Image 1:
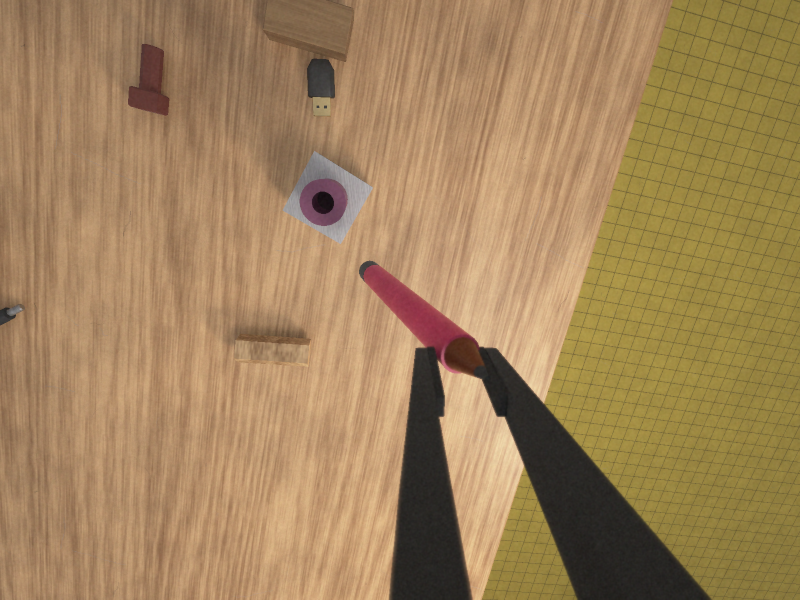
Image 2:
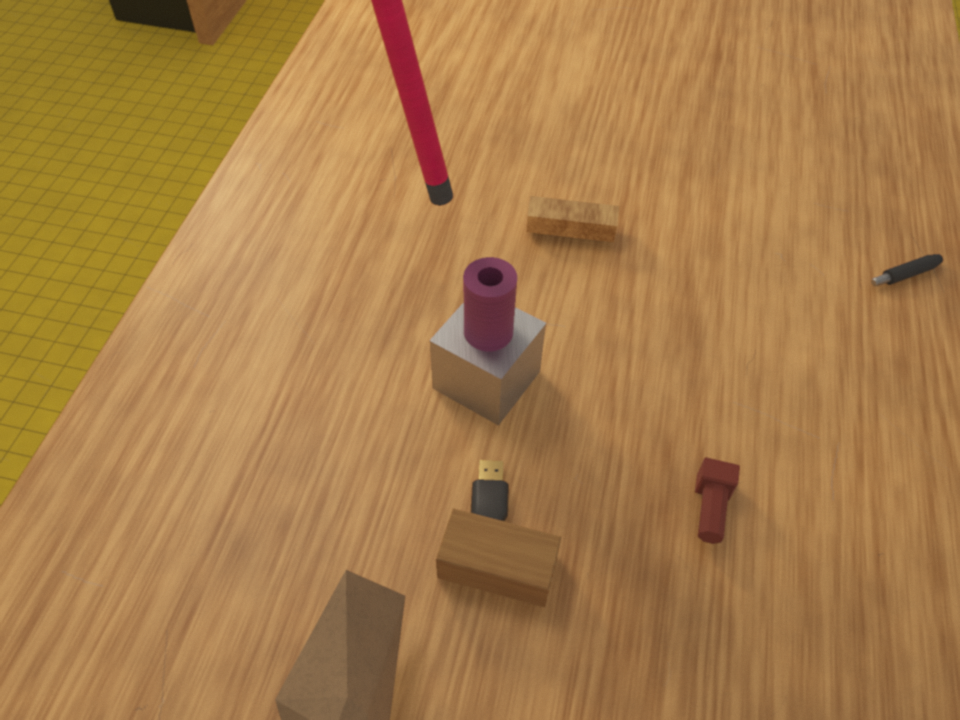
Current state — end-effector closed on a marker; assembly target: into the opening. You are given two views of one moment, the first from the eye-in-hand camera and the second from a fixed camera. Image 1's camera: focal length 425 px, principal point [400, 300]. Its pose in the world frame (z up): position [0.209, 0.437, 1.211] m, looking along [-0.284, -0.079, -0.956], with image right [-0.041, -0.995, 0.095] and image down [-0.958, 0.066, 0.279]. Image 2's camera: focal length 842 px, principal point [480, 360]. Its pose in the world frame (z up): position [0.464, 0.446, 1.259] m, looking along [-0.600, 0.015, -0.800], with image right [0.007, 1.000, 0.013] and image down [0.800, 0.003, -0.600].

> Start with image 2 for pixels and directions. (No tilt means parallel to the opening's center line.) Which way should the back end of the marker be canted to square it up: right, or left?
It should be canted right.
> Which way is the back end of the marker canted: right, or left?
It's canted left.
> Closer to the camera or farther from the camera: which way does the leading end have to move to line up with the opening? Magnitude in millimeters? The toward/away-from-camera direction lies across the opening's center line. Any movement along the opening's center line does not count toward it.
Closer, 37.0 mm
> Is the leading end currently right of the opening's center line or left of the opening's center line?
Left
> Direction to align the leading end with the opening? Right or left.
Right
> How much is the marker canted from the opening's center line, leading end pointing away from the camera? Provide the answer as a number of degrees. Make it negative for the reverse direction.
1
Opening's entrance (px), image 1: [322, 202]
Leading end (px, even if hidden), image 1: [369, 270]
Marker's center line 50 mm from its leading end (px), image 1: [392, 292]
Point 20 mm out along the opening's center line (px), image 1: [319, 205]
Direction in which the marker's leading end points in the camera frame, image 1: [-0.27, -0.25, 0.93]
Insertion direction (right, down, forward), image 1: [-0.09, -0.28, 0.96]
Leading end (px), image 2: [442, 198]
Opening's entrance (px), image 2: [490, 276]
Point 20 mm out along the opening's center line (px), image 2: [491, 246]
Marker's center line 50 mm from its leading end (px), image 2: [418, 114]
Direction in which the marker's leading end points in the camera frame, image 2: [0.17, 0.58, 0.80]
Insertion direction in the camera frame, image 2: [-0.01, 0.60, 0.80]
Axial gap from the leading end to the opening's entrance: 14.9 mm
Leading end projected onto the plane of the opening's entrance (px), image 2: [442, 221]
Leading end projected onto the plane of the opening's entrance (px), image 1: [368, 265]
